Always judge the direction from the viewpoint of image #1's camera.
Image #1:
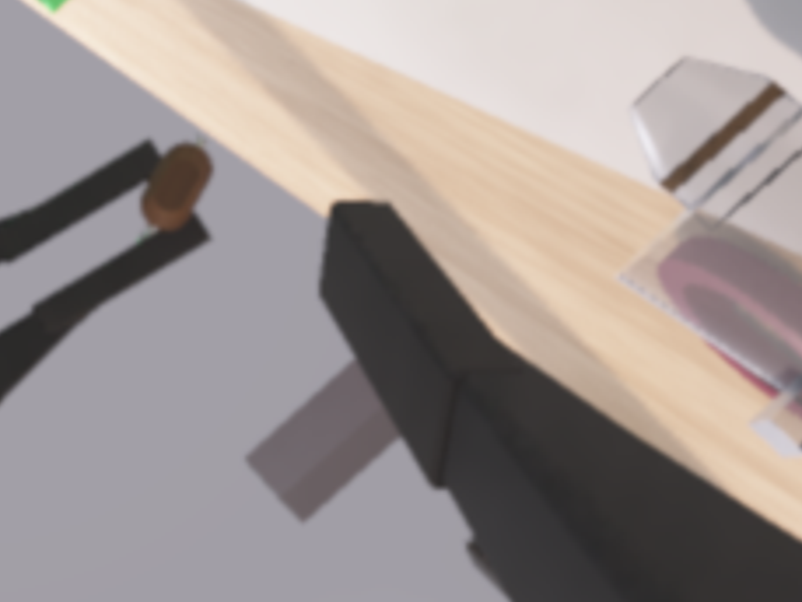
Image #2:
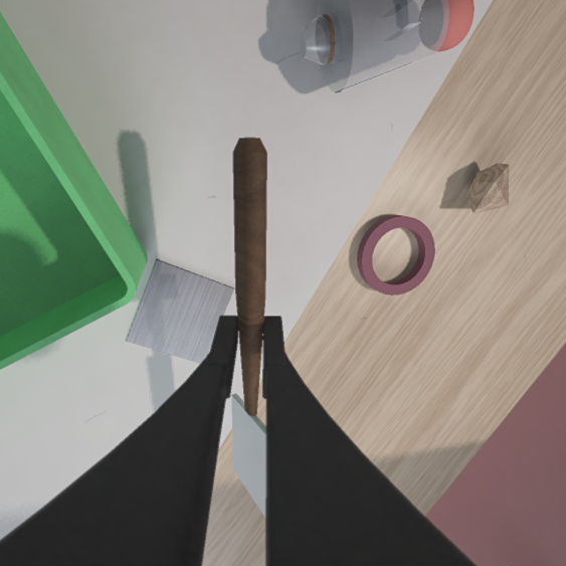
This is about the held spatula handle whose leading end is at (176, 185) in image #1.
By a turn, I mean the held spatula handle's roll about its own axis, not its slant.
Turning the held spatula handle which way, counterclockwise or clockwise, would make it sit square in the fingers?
clockwise
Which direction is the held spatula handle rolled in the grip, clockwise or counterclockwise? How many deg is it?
counterclockwise, 29.3 degrees
